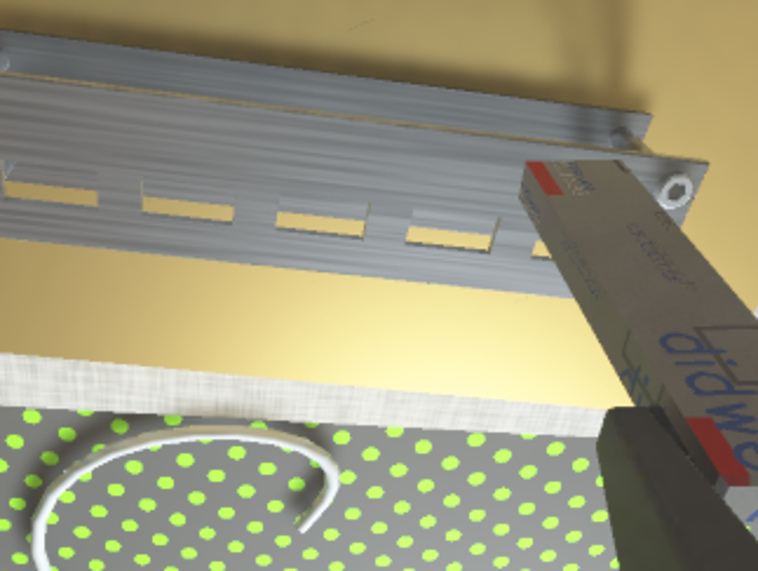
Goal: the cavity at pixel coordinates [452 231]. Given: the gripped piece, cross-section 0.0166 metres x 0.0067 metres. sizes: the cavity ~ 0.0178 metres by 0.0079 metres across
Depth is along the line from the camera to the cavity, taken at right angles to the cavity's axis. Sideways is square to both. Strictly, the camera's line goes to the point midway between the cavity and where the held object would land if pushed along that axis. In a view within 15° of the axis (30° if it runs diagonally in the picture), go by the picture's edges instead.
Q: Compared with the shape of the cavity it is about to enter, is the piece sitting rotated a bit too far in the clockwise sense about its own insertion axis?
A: No

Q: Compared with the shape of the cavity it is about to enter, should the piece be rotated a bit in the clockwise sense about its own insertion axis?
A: Yes

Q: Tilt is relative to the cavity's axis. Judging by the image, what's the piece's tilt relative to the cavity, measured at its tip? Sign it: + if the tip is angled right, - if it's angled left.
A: 2°

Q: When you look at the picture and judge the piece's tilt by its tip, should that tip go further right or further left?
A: The tip should go further left.

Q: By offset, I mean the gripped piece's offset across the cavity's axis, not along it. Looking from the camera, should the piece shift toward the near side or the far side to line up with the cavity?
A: Far side

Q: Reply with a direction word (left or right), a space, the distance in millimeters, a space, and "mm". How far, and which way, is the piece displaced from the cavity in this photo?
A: right 22.2 mm

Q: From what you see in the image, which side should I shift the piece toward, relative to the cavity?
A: The left

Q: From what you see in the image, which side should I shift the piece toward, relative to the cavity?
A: The left
